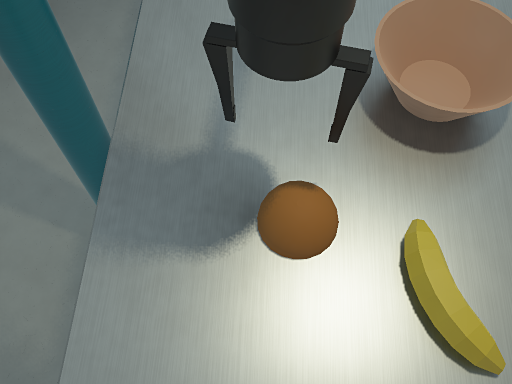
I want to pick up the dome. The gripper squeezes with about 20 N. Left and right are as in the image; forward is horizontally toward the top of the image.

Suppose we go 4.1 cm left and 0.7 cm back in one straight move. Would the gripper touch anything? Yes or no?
No
